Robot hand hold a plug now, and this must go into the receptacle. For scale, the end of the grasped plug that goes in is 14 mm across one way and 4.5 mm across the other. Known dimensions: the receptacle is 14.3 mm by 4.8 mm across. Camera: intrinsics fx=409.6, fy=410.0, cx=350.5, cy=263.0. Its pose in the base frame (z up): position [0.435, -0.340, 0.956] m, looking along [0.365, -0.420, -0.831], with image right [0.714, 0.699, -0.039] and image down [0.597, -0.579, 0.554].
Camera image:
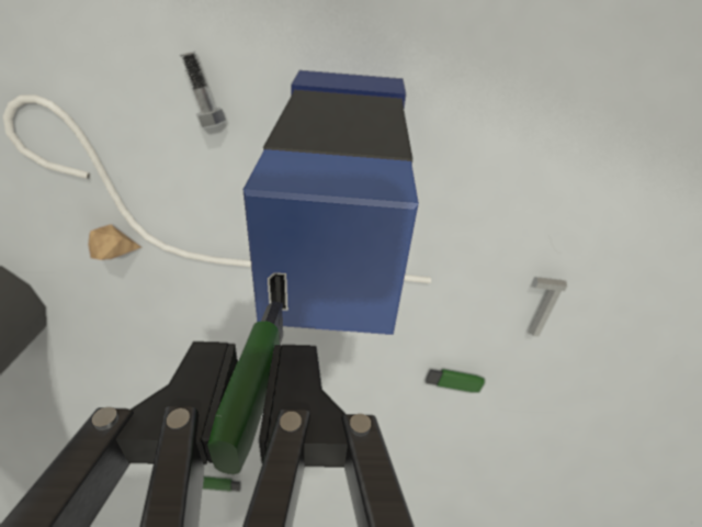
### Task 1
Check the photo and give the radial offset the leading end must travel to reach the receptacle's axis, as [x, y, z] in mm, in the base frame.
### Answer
[-2.5, 1.8, 0.2]
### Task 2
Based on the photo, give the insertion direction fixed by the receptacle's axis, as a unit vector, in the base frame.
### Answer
[-0.05, 0.06, -1.00]
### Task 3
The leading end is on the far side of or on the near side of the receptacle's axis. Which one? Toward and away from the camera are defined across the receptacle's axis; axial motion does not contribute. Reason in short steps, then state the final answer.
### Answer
Leading end at [275, 318], receptacle at [277, 291]
Gap along the axis ≈ 8.3 mm
Pushed straight in, it lands at [280, 299]
Its miss has a component of 6.3 px to the far side
Scale that way ≈ 2.33 px/mm
Offset = 6.3 / 2.33 = 2.7 mm
So: far side
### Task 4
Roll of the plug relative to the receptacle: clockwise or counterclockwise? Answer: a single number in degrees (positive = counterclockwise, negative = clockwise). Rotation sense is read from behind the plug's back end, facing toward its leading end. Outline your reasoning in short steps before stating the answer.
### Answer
Across its leading end, its midline runs from [268, 317] to [283, 319]
Matched to the receptacle, that would run from [268, 317] to [283, 319]
So it's rolled about 0°
So: 0
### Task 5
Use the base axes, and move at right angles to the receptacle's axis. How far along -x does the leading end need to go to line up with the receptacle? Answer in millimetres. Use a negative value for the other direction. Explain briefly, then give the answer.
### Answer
Move right ≈ -1.4 mm, along [0.89, 0.46, -0.02]
Move to the far side ≈ -2.7 mm, along [0.45, -0.89, -0.07]
x: -1.4 × 0.89 + -2.7 × 0.45 = -2.5 mm
So: 2.5
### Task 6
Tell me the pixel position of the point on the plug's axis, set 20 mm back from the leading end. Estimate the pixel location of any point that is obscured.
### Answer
[255, 373]
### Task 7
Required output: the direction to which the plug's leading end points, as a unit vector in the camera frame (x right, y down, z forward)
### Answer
[0.11, -0.61, 0.79]
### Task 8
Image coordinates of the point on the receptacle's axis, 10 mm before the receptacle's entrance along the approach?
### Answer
[271, 314]
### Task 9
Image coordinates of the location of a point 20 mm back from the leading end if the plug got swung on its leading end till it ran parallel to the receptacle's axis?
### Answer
[260, 373]
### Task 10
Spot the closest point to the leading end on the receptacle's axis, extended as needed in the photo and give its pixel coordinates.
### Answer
[272, 310]
